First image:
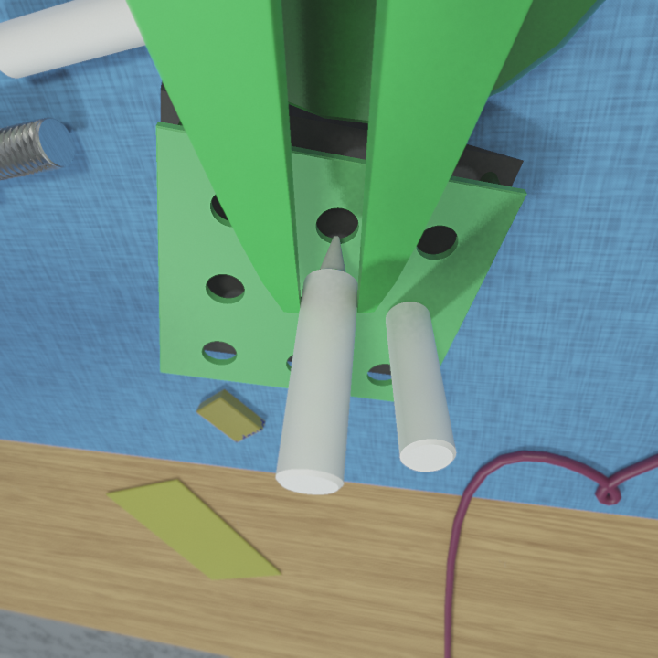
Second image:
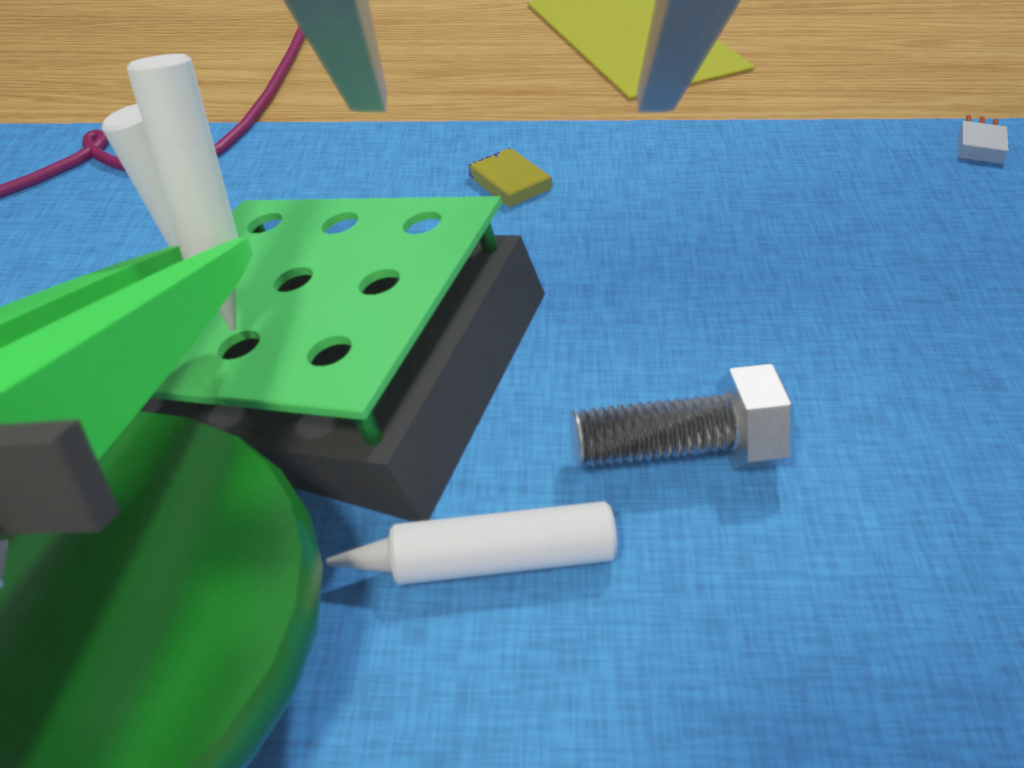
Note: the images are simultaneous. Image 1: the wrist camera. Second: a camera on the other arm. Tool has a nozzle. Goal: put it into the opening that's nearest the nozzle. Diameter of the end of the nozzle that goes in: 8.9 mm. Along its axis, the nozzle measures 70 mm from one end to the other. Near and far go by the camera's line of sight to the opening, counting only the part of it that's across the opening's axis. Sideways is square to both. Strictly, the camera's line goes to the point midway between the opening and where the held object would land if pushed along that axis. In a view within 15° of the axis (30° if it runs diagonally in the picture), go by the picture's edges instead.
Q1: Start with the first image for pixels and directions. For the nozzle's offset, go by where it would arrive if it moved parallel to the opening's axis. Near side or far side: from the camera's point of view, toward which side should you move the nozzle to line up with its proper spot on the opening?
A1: Near side
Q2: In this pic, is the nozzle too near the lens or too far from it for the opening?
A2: Too far
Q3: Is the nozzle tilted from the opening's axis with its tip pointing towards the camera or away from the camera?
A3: towards
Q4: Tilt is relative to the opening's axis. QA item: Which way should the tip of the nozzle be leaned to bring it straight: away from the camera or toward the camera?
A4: The tip should be leaned 13° away from the camera.
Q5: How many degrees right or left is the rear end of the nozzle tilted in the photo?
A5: 5° left.
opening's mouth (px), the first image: [337, 226]
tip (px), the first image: [336, 238]
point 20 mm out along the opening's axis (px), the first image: [338, 269]
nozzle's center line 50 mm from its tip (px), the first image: [318, 399]
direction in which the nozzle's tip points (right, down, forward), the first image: [0.09, -0.84, 0.54]
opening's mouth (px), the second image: [238, 344]
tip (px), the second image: [233, 329]
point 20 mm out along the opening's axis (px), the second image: [206, 286]
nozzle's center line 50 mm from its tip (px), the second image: [182, 145]
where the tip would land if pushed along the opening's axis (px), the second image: [240, 343]
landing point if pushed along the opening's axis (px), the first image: [336, 228]
